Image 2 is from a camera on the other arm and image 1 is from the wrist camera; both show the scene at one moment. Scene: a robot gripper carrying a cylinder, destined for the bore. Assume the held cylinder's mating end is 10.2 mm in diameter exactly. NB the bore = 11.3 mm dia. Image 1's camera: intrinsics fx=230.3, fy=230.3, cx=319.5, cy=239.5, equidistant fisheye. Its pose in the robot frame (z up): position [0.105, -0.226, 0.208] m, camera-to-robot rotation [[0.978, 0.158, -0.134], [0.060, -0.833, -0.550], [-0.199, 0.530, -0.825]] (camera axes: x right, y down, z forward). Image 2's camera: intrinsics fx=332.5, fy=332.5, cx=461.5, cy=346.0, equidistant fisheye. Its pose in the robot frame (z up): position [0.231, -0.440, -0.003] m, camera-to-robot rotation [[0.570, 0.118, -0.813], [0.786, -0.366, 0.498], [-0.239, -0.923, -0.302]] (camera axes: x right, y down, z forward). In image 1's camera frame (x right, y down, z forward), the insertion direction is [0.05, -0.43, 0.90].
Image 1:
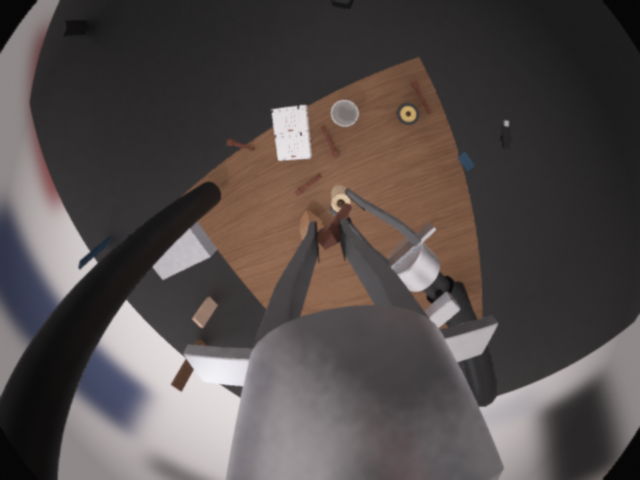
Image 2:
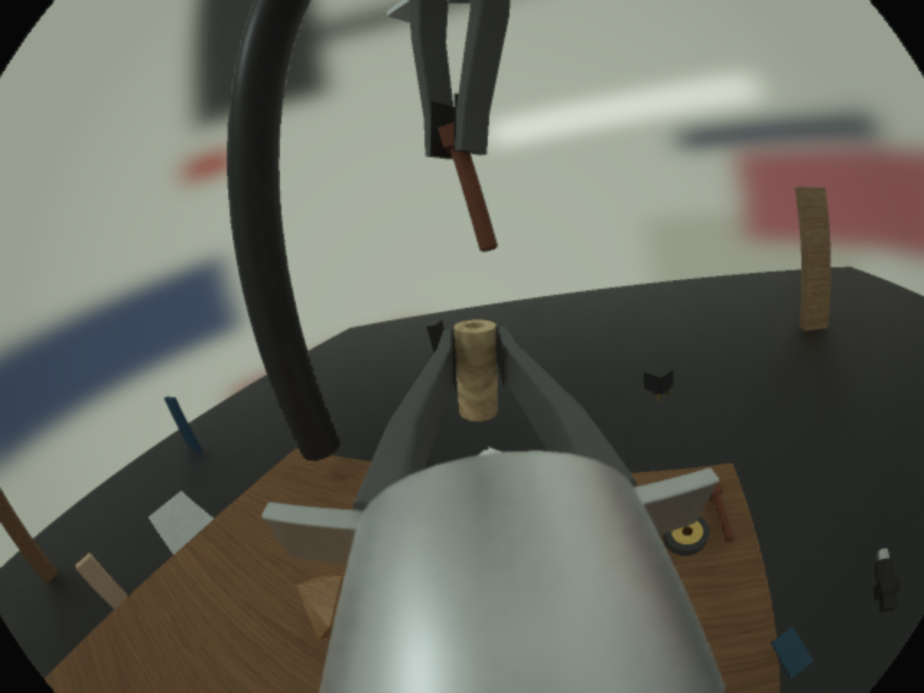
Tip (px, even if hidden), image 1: (347, 207)
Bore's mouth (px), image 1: (340, 203)
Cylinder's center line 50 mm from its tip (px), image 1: (334, 226)
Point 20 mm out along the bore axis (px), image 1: (341, 208)
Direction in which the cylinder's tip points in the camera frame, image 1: [0.32, -0.45, 0.83]
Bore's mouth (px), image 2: (474, 325)
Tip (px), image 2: (489, 250)
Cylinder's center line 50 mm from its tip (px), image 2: (464, 165)
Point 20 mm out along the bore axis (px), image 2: (473, 289)
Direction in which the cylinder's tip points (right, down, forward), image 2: [0.26, 0.95, 0.16]
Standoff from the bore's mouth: 41 mm
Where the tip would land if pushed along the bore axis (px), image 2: (492, 324)
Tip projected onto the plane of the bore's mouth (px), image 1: (345, 197)
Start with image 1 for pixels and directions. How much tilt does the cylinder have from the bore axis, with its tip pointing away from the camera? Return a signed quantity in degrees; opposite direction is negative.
0
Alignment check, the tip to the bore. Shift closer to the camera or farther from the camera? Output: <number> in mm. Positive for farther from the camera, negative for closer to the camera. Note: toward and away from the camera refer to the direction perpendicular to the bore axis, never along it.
7
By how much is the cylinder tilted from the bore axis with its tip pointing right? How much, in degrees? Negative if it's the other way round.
16
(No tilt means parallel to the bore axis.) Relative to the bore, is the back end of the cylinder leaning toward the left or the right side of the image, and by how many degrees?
Toward the left side, 16 degrees
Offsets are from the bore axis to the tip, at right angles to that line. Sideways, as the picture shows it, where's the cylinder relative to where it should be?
Too far right
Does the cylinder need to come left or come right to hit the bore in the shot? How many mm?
Left, 7 mm
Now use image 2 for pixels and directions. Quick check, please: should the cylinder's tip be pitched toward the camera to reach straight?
No
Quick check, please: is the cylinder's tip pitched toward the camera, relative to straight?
Yes
